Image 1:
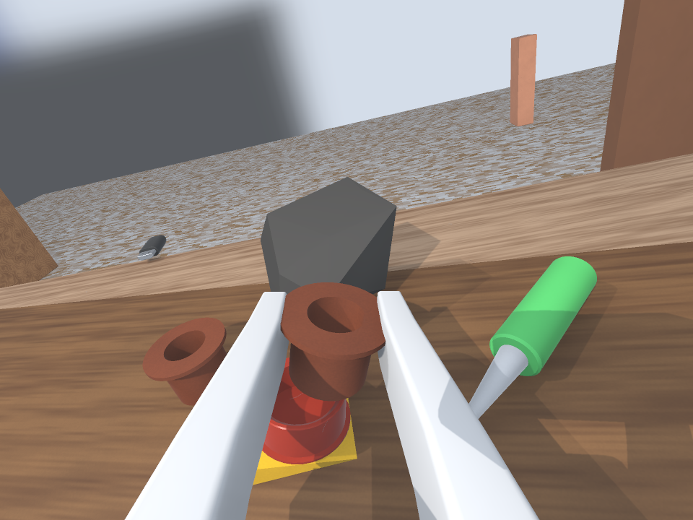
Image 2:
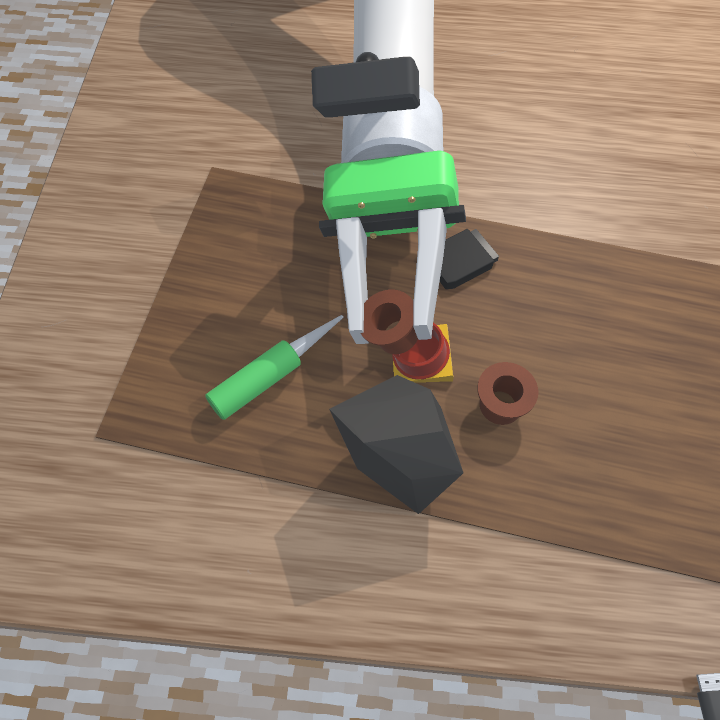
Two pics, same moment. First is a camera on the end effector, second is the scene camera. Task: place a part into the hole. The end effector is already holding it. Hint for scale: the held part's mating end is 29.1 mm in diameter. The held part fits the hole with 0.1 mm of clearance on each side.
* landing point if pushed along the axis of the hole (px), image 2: (401, 342)
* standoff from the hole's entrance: 11 mm
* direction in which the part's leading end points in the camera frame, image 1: [-0.13, 0.87, 0.47]
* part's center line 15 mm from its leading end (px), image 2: (391, 324)
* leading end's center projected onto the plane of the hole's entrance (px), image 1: (328, 389)
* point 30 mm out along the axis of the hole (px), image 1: (296, 328)
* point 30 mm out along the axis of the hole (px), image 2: (409, 321)
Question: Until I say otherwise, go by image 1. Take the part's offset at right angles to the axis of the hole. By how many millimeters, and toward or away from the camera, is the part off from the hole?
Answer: 2 mm toward the camera.
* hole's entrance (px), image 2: (417, 342)
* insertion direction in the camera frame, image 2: [0.22, 0.43, 0.88]
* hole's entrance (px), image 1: (300, 388)
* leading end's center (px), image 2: (398, 334)
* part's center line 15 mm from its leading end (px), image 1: (332, 338)
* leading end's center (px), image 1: (327, 369)
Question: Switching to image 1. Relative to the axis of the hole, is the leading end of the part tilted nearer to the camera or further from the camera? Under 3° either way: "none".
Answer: none
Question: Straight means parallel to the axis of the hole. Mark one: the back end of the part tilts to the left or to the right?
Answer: right
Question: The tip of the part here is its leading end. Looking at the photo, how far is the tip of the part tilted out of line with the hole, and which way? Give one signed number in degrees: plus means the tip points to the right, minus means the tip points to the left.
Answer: -6.8°
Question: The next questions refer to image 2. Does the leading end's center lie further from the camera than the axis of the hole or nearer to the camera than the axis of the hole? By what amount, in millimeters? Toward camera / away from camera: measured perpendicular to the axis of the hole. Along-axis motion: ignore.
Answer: 4 mm further
